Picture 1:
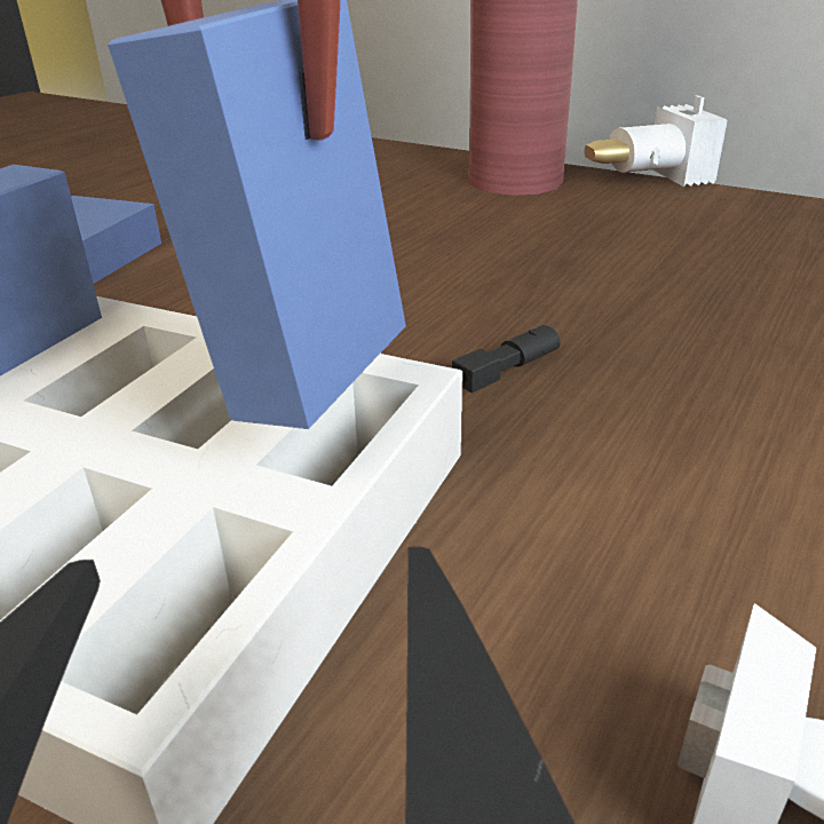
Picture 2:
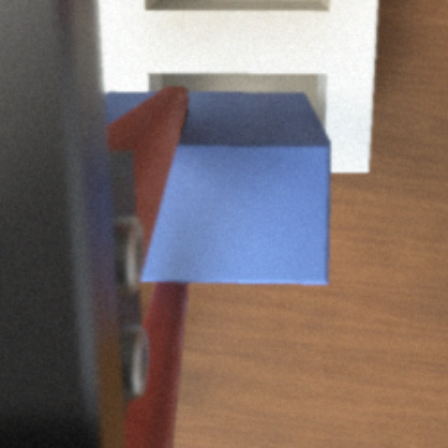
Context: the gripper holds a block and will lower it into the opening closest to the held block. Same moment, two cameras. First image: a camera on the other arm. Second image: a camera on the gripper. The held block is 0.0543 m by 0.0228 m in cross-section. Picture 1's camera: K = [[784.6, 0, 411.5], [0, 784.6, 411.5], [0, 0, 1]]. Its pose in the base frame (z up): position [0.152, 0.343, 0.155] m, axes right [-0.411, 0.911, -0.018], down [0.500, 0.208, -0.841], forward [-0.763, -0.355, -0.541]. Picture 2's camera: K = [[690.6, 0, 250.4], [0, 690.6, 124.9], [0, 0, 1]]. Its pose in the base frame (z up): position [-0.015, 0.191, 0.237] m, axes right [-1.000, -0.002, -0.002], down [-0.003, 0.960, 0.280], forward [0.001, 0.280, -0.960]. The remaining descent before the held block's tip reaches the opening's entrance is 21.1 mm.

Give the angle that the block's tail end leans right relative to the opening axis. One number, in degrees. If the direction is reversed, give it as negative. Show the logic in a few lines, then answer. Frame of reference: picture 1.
Tip at (325,371)
50 mm back along its center line: (278,184)
If it were straight, that would be at (308,183)
The difference has a component of 29.7 px left
At about 4.35 px/mm, that's 29.7 / 4.35 = 6.8 mm
Its tail end leans asin(6.8 / 50) = 8° that way, so its tip points right
Answer: -8
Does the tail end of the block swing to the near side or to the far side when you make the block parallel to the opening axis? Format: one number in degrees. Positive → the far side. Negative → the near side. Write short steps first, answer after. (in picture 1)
If it were straight, the block would be seen about 61° from end-on
It's seen about 64° from end-on
Its tail end leans 64 - 61 = 3° to the far side, so its tip points to the near side
Answer: -3
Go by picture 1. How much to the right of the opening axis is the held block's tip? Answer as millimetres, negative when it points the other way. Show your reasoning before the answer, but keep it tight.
Tip at (325,371), opening at (343,422)
Gap along the axis ≈ 21.1 mm
Pushed straight in, it lands at (331,437)
Its miss has a component of 13.3 px left
Scale that way ≈ 3.54 px/mm
Offset = 13.3 / 3.54 = 3.8 mm
Answer: -3.8
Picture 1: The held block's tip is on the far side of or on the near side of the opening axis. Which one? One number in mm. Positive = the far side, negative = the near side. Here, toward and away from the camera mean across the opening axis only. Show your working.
Picture 1: tip at (325,371), opening at (343,422)
Picture 2: tip at (206,131), opening at (237,110)
Let g be the gap along the axis, d the offset away from picture 1's camera, and s the offset to the right in picture 1
s ≈ -3.8 mm
In picture 1 it looks 13.6 mm out along the axis: 0.84 g + 0.55 d + 0.01 s = 13.6
In picture 2 it looks -8.2 mm across the axis (right is positive): 0.81 d + 0.59 s = -8.2
Solving: g = 21.1 mm, d = -7.4 mm
Answer: -7.4
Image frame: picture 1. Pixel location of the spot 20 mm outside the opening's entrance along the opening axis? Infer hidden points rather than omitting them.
(338,361)
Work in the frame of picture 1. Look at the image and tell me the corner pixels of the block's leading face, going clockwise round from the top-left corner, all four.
(235,421), (338,326), (403,329), (308,429)
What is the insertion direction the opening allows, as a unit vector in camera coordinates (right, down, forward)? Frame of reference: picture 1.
[0.02, 0.84, 0.54]
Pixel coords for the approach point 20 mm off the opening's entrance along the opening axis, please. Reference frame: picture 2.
(236,128)
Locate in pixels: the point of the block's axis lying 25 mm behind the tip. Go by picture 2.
(197,147)
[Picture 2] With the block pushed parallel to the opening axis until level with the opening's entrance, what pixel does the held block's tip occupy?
(211,112)
